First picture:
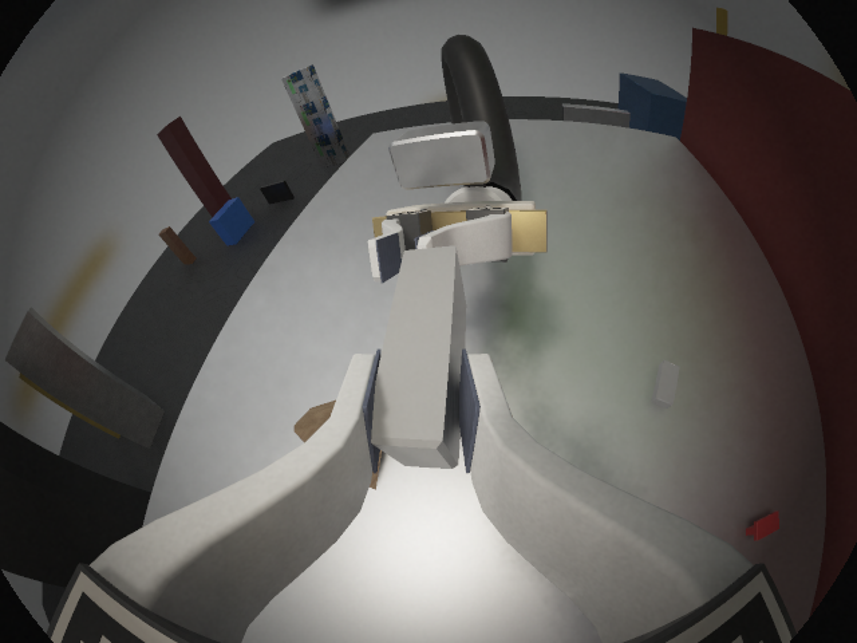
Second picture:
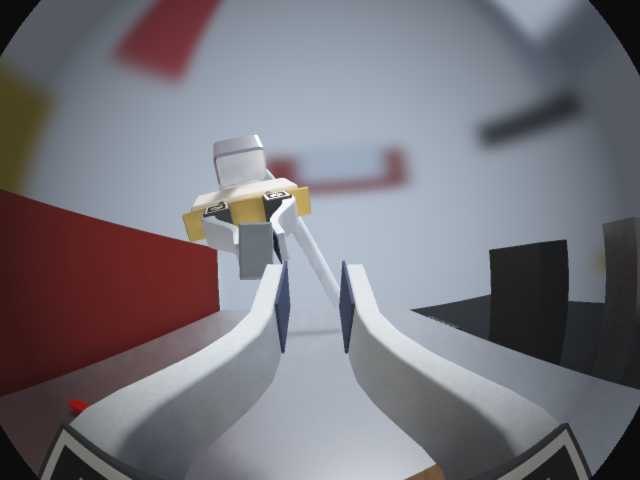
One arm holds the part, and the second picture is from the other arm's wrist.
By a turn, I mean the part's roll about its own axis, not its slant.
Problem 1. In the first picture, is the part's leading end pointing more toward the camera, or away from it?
away
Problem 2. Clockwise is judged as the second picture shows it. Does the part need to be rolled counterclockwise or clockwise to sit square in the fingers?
counterclockwise
